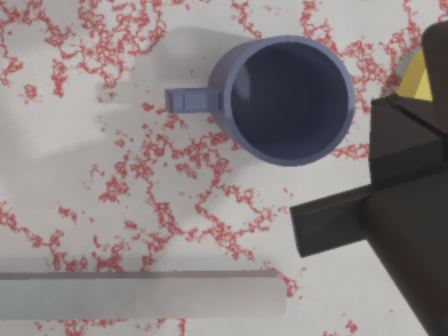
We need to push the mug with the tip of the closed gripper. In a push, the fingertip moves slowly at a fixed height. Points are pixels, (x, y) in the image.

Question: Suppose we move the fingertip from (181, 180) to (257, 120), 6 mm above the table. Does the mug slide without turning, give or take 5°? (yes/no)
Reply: no
